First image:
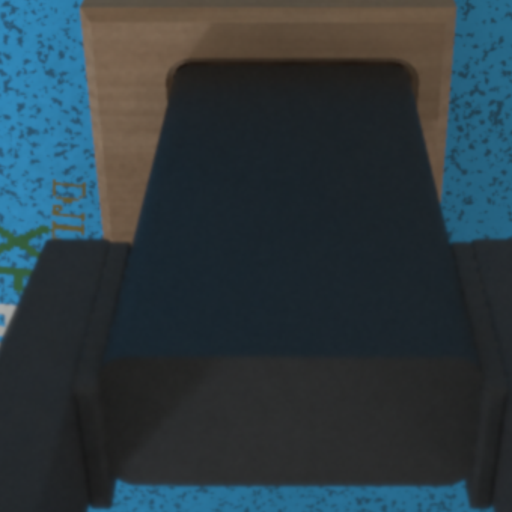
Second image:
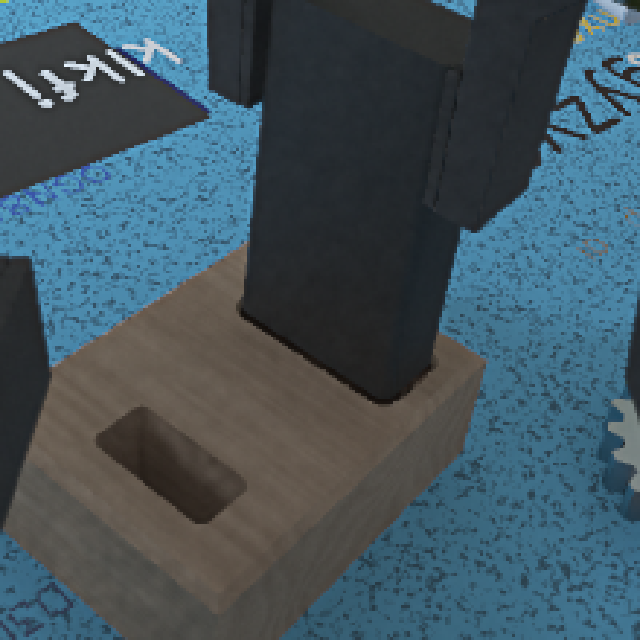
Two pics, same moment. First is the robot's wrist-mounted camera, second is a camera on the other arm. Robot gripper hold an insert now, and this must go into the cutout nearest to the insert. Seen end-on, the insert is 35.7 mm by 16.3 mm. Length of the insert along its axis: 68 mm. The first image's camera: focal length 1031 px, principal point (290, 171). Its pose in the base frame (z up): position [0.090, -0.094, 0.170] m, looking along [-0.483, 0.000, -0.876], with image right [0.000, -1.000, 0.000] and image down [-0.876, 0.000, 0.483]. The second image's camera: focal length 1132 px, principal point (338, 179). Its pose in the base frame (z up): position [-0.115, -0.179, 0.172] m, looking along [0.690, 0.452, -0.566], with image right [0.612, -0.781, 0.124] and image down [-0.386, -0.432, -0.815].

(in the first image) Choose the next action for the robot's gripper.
It's lined up and straight, so guide it straight in.
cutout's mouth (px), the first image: (292, 115)
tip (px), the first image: (291, 114)
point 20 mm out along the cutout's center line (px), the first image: (292, 179)
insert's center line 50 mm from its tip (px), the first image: (290, 312)
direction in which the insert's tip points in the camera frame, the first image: [0.00, -0.49, 0.87]
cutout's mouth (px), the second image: (335, 333)
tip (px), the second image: (335, 331)
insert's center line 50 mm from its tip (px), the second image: (371, 106)
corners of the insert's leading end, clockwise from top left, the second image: (236, 306), (291, 268), (437, 357), (386, 403)
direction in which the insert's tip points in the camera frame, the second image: [-0.12, 0.82, 0.57]
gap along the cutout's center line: 0.2 mm
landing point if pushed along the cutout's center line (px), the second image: (335, 332)
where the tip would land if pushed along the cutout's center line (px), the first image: (291, 114)
